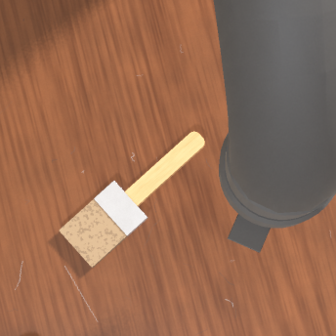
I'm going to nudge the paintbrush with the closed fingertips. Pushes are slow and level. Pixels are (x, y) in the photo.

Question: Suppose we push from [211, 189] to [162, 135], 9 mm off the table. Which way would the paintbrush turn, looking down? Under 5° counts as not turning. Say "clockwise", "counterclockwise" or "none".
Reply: counterclockwise
